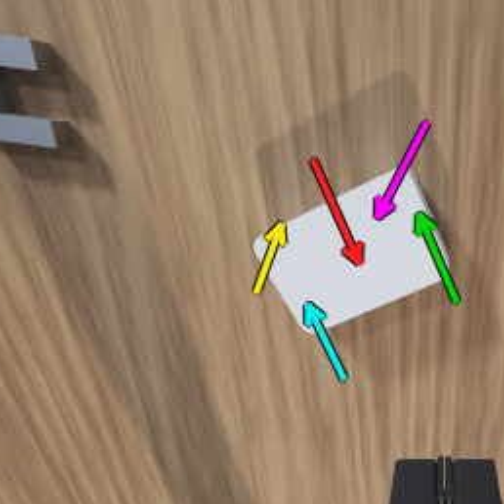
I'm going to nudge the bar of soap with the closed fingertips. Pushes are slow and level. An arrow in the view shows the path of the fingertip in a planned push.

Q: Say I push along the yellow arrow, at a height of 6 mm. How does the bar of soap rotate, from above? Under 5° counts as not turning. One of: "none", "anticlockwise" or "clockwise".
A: clockwise
